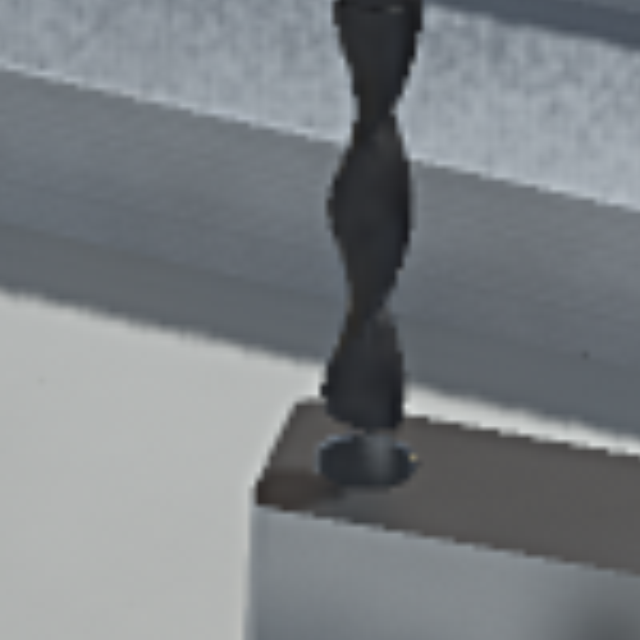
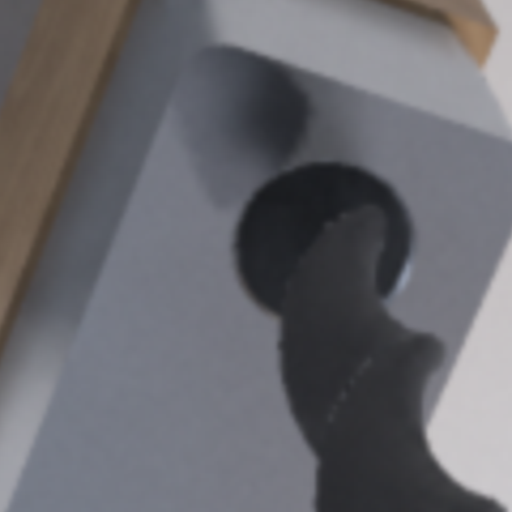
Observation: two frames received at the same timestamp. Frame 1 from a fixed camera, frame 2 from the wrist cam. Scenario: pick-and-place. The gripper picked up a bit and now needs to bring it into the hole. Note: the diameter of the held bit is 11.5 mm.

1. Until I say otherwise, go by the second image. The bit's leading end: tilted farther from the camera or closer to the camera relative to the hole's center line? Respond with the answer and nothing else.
Farther
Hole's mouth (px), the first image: (365, 461)
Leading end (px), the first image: (362, 418)
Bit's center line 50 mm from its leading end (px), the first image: (374, 93)
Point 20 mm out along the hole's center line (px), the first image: (374, 334)
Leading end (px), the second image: (334, 266)
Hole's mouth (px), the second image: (323, 246)
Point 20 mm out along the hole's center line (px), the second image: (354, 342)
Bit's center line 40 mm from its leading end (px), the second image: (393, 466)
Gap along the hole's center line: 7 mm
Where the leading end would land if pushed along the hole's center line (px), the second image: (324, 235)
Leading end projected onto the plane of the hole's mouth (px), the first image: (358, 461)
